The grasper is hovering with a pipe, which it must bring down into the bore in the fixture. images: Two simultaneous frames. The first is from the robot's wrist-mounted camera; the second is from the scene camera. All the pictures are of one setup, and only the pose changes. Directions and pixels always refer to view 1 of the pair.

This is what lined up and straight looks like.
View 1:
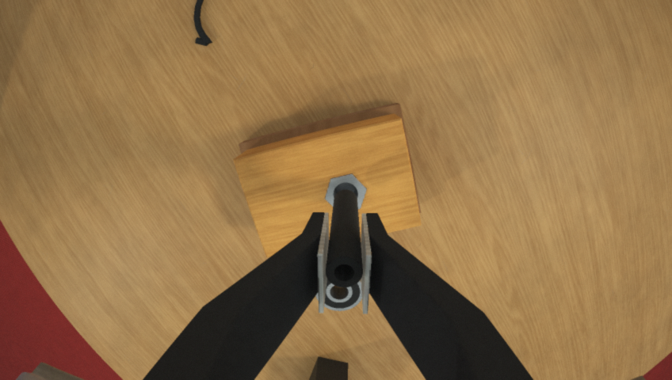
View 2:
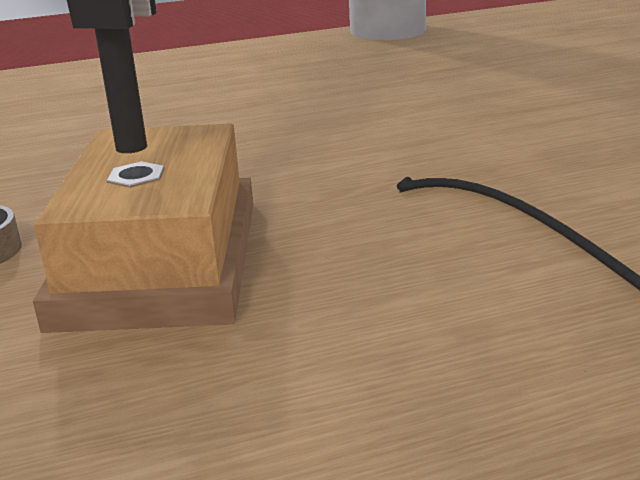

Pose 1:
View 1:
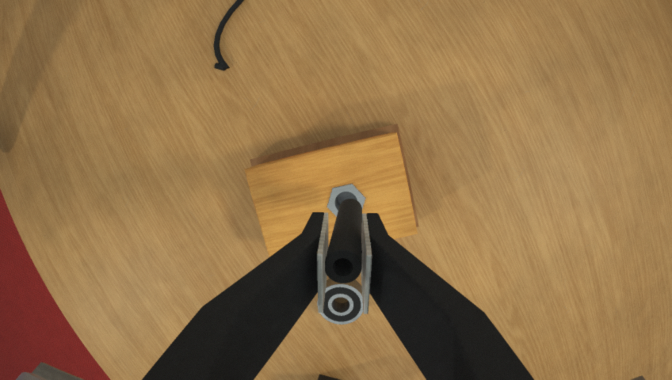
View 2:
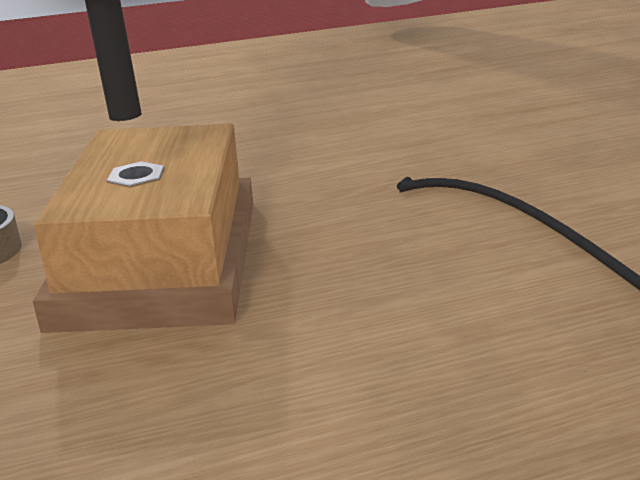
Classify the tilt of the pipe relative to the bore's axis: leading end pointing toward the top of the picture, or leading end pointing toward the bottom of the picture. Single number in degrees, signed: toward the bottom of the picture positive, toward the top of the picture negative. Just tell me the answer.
-2
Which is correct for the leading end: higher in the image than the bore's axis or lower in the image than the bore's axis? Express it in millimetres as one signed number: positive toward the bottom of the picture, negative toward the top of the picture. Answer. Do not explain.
-1.5
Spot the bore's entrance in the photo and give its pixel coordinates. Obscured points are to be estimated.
(346,202)
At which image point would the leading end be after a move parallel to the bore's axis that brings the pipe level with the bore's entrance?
(351,200)
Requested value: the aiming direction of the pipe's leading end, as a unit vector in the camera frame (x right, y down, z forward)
[0.08, -0.21, 0.98]

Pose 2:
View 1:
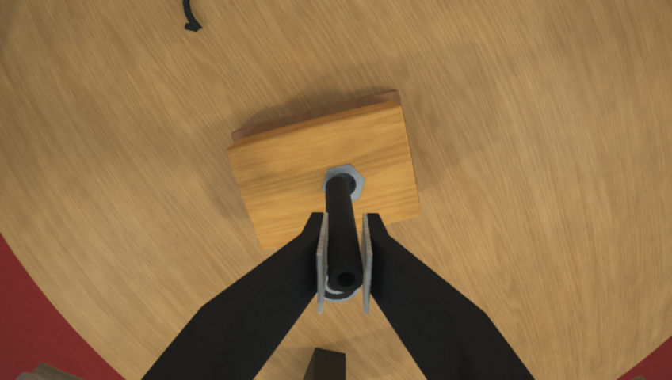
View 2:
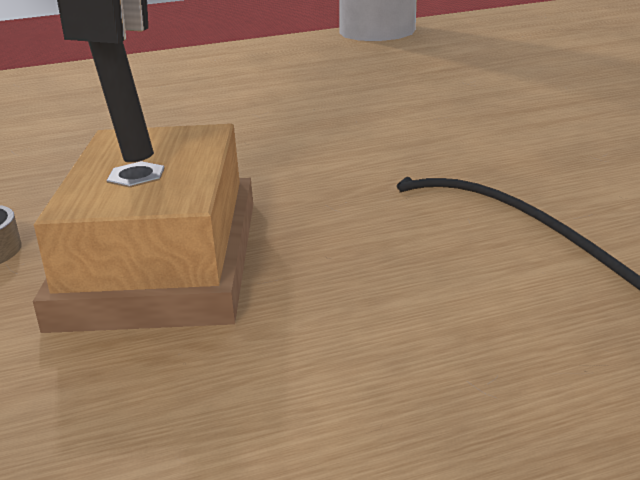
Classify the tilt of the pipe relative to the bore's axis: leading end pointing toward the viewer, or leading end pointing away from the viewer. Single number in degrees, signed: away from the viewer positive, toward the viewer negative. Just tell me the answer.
-6
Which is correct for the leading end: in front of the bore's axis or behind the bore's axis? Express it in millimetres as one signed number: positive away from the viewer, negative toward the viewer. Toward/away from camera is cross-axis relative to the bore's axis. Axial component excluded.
-0.8
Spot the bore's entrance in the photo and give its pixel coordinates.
(343,185)
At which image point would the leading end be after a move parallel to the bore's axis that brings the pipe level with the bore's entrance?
(337,183)
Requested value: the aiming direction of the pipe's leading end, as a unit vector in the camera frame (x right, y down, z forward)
[-0.04, -0.44, 0.90]
